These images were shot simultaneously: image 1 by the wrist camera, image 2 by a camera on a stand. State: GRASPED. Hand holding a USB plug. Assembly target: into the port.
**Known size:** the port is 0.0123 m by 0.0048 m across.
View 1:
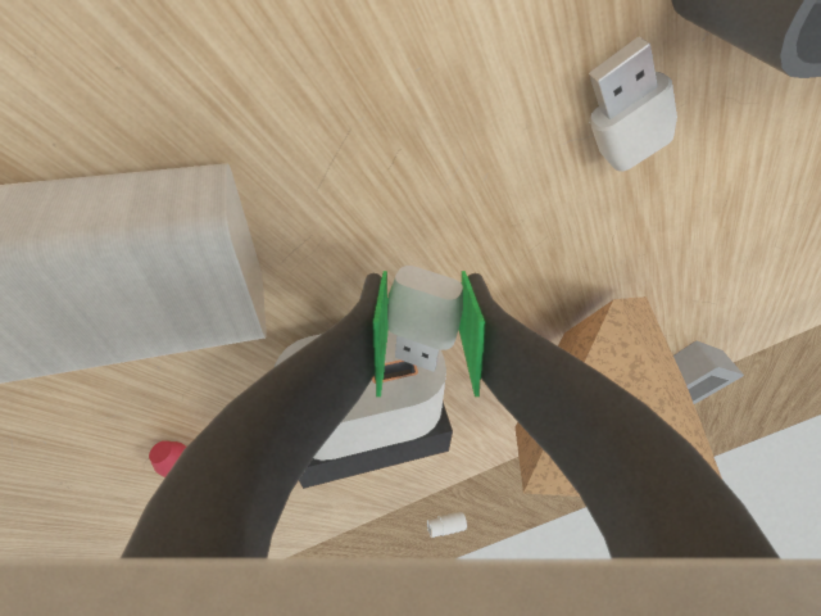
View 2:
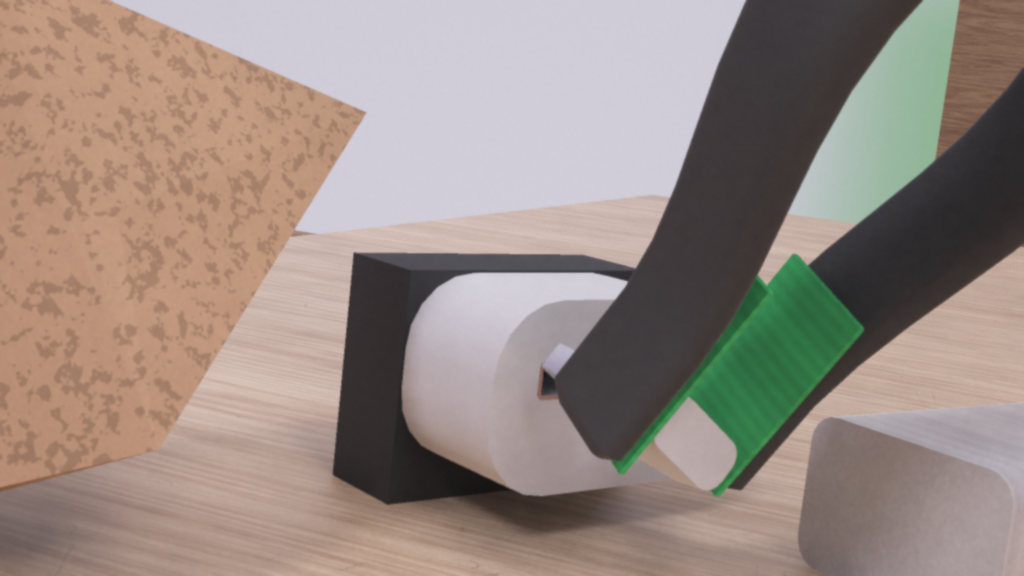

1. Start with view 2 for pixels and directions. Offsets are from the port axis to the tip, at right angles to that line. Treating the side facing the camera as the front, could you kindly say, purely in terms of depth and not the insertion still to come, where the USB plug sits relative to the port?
In front of it

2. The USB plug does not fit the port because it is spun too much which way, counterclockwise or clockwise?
clockwise

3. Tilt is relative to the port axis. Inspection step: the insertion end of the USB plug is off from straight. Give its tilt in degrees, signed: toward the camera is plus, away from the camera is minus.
-4°

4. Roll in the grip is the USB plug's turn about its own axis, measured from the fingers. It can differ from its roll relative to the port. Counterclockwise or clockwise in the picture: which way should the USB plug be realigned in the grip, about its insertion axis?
counterclockwise

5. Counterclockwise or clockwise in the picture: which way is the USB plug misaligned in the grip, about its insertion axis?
clockwise

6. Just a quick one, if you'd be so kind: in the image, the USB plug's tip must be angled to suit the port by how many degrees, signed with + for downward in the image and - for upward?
+6°
